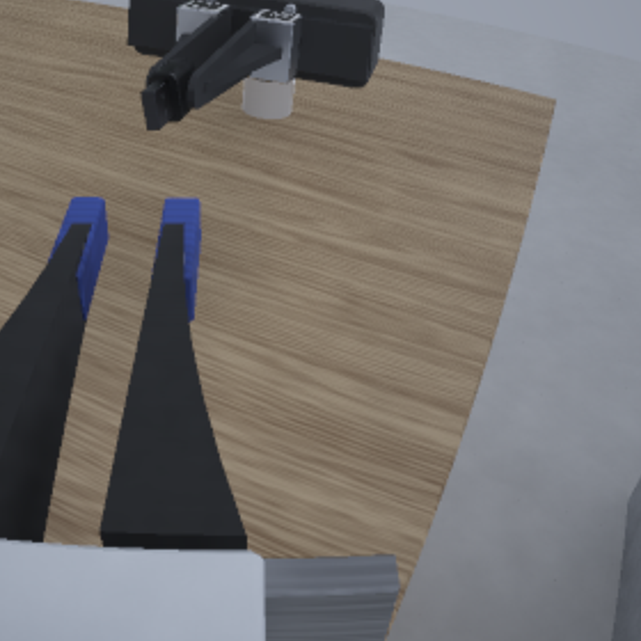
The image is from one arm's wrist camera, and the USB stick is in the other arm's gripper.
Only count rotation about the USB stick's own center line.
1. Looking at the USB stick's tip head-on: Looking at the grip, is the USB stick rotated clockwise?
No

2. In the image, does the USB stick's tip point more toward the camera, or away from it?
Toward
